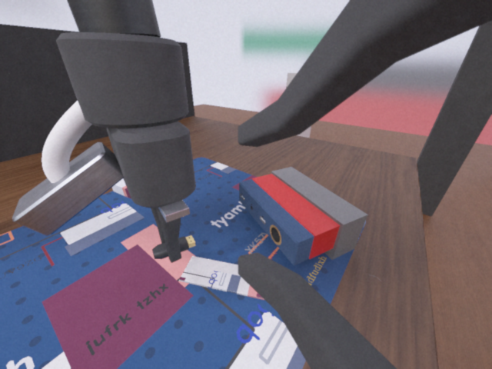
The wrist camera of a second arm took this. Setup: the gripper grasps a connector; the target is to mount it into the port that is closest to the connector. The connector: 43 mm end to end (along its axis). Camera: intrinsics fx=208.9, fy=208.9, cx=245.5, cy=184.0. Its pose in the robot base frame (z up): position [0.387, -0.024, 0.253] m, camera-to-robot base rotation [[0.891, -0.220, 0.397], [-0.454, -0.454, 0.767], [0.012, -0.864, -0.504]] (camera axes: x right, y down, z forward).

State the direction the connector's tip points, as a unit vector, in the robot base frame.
[1.00, 0.08, -0.06]

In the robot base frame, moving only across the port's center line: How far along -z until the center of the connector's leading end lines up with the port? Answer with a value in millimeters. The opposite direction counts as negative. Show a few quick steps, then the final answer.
Move toward the bottom of the picture ≈ 3.1 mm, along [0.00, -0.70, -0.71]
Move to the far side ≈ -3.0 mm, along [0.00, 0.71, -0.70]
z: 3.1 × -0.71 + -3.0 × -0.7 = -0.1 mm
=> +0.1

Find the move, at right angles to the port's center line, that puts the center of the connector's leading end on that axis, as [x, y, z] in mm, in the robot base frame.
[0.0, -4.3, -0.1]

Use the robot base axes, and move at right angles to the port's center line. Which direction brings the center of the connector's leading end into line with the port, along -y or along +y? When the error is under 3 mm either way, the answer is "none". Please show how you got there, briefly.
Move toward the bottom of the picture ≈ 3.1 mm, along [0.00, -0.70, -0.71]
Move to the far side ≈ -3.0 mm, along [0.00, 0.71, -0.70]
y: 3.1 × -0.7 + -3.0 × 0.71 = -4.3 mm
=> -y

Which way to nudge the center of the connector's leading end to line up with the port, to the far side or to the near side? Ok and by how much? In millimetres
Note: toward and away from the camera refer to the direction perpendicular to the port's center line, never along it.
Hard to tell from this view: somewhere between 12.0 mm to the near side and 1.0 mm to the far side. I'd look again from closer, or from another side.

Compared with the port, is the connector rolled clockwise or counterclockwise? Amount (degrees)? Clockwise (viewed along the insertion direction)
Can't tell exactly from this view: somewhere between 16° clockwise and 22° counterclockwise. I'd look again from closer, or from another side.

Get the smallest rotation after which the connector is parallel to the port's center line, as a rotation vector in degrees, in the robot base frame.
[0, -4, -4]
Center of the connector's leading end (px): (193, 240)
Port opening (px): (262, 220)
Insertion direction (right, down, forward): [0.89, -0.22, 0.40]
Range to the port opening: 27.2 cm
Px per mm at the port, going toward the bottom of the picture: 0.8
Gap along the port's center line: 88.0 mm
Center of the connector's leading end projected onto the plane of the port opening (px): (260, 218)
